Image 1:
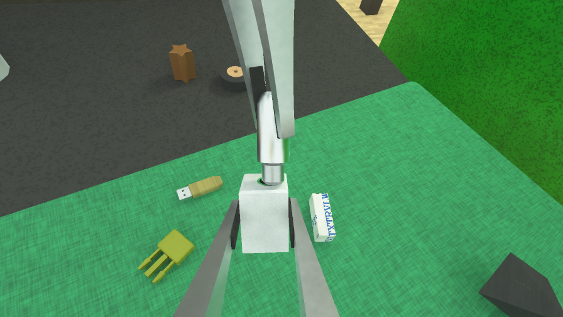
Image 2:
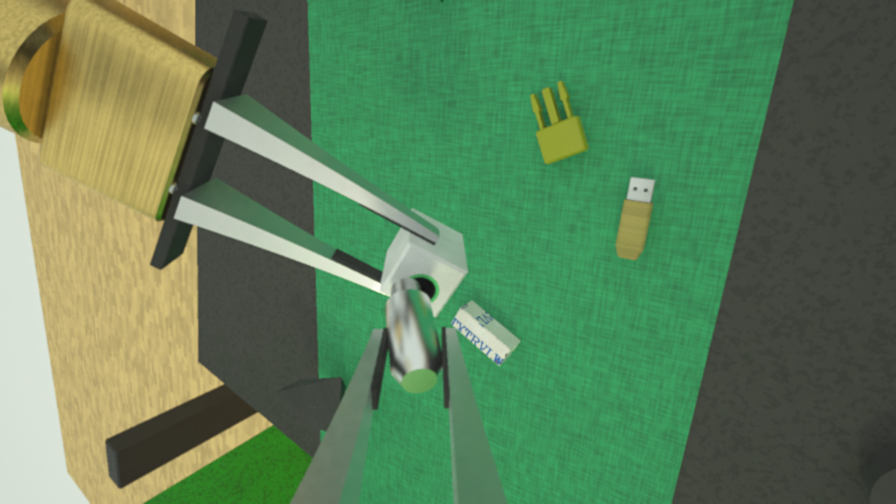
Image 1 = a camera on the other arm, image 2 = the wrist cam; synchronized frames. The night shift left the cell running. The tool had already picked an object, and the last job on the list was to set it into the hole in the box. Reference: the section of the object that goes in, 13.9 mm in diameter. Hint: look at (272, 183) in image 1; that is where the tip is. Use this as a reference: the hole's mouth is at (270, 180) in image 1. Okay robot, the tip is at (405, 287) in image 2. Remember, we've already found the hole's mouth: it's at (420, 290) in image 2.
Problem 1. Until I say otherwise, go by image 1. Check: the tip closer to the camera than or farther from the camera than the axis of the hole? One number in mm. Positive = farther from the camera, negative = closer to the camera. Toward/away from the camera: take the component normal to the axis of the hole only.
-7
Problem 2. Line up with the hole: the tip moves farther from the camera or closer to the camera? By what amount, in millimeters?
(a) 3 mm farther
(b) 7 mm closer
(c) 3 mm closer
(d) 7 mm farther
d
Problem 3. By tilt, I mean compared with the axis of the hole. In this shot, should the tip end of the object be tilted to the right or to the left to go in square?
It should be tilted to the right.
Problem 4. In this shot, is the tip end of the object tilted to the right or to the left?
It's tilted to the left.
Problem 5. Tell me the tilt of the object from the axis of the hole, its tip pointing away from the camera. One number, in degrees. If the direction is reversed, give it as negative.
-10.3
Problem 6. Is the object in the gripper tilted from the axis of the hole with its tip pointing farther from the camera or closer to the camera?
closer
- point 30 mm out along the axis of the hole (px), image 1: (269, 134)
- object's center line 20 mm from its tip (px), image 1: (273, 151)
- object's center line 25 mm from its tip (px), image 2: (410, 324)
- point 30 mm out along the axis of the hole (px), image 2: (419, 329)
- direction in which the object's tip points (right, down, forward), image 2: [-0.17, -0.55, 0.82]
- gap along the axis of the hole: 1 mm
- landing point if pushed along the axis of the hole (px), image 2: (405, 286)
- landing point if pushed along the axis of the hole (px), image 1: (272, 184)
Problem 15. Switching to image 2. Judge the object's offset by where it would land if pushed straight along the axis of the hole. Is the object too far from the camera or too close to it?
Too close to the camera, by 2 mm.
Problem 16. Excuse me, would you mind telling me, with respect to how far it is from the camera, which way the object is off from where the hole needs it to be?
Too near the camera
